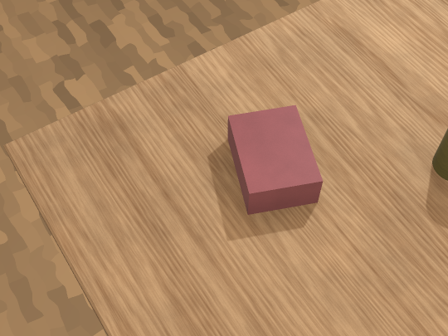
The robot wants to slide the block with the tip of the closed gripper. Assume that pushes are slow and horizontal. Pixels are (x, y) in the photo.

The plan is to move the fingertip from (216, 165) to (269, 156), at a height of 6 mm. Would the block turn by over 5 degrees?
Yes
